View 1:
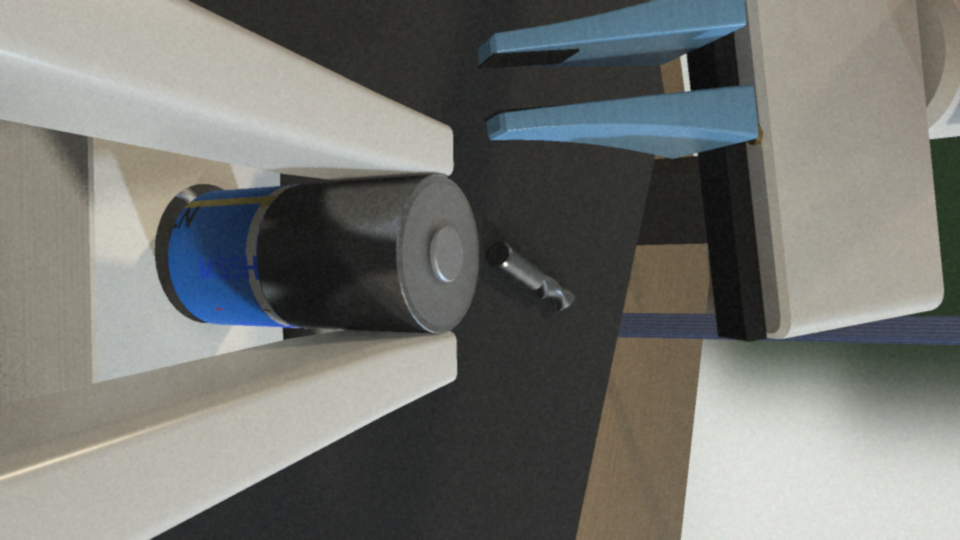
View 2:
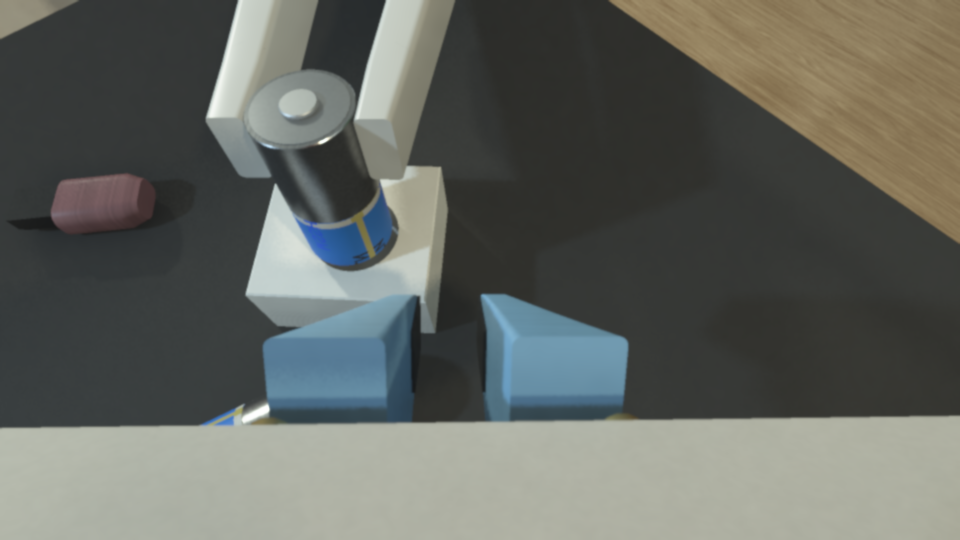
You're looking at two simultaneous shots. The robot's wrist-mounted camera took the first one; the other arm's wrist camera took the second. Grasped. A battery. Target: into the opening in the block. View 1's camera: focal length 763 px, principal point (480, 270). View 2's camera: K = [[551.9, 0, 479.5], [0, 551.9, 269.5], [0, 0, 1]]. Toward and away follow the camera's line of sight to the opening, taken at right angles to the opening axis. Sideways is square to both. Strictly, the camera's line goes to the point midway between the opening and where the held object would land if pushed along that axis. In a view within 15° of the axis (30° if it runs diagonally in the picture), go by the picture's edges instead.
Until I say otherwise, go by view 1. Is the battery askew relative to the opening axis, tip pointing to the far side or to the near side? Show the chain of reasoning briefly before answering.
If it were straight, the battery would be seen about 48° from end-on
It's seen about 43° from end-on
Its back end leans 48 - 43 = 5° to the near side, so its tip points to the far side
=> far side

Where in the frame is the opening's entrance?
(209, 253)

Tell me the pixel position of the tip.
(222, 257)

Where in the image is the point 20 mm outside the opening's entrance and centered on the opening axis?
(293, 251)

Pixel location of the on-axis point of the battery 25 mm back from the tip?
(323, 256)

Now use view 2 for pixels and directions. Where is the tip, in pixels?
(350, 230)

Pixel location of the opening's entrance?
(355, 232)

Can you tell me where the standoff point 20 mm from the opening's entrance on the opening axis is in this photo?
(338, 197)

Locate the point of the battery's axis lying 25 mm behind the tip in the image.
(328, 177)

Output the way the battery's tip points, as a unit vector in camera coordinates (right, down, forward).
[0.03, 0.51, 0.86]

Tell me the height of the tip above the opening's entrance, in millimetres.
2.6

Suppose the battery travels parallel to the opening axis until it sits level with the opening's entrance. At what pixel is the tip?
(352, 234)

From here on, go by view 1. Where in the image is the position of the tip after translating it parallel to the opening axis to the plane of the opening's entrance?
(212, 258)

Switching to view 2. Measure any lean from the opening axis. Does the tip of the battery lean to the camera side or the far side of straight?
It leans to the camera side, by 4°.

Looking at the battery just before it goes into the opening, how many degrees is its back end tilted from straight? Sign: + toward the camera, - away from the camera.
-4°
